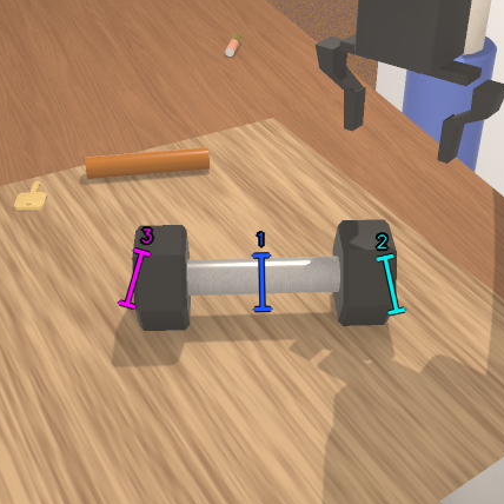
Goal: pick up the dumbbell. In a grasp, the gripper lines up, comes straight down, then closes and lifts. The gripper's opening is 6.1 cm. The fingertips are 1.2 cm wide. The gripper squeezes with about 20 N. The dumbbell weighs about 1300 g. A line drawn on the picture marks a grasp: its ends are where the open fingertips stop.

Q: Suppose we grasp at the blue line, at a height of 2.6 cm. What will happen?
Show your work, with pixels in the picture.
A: Open fingertips: [262, 309] and [261, 255]
Way in: clear.
The fingers overlap it by 1.6 cm from their tips.
Width at the pads: 2.3 cm
Once gripped, the pads press on it head-on.
Weight: about 1300 g
Center of mass: [263, 275], 0.1 cm horizontally from the middle of where it's gripped
The pads can hold that.
Answer: It's held firmly, and lifts cleanly.
